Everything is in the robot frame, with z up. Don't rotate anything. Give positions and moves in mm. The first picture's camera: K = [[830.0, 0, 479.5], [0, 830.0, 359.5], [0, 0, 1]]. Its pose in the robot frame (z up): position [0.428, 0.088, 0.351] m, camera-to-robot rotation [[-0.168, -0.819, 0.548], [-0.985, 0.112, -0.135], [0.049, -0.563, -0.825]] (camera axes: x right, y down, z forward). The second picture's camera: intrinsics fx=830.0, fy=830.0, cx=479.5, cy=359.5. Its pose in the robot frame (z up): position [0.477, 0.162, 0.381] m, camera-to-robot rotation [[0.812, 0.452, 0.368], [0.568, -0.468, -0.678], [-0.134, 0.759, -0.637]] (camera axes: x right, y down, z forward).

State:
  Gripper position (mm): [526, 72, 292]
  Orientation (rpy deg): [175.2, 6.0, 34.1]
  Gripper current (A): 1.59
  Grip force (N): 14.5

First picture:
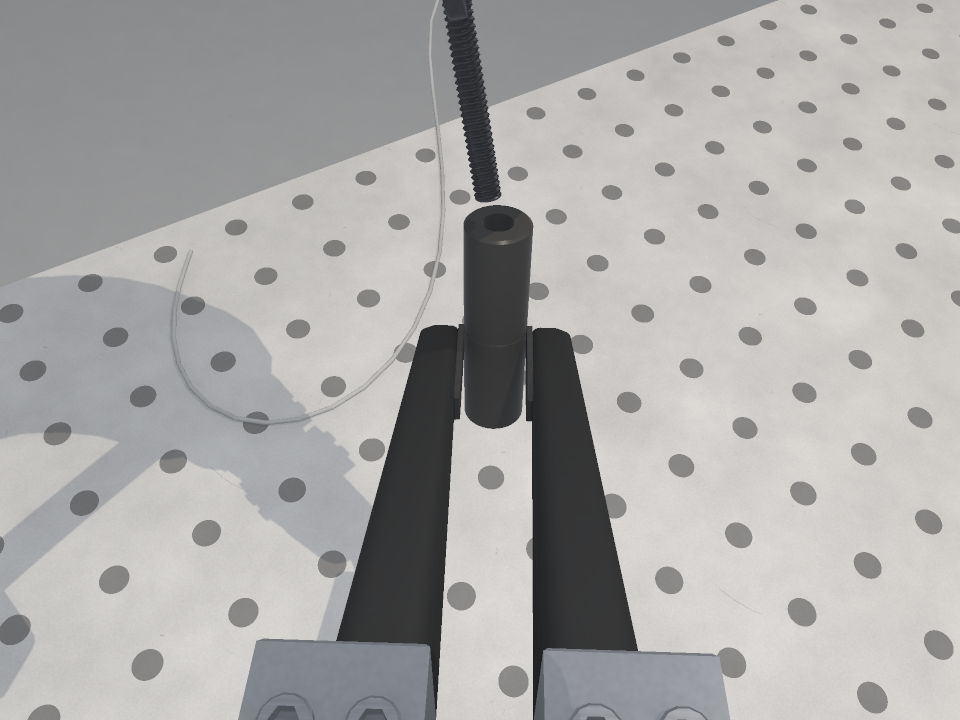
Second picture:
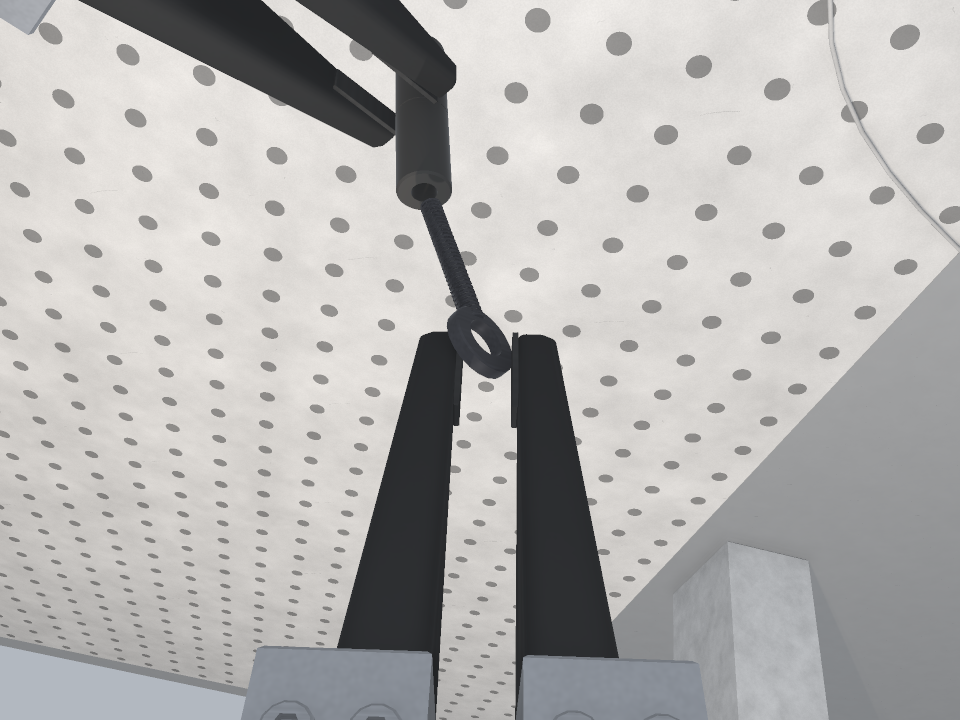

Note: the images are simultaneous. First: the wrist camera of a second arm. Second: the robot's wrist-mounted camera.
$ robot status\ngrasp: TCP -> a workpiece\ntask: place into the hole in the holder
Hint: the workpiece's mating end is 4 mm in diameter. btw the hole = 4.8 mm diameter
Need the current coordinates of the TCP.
[526, 72, 292]
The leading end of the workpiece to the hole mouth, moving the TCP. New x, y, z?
[525, 70, 288]
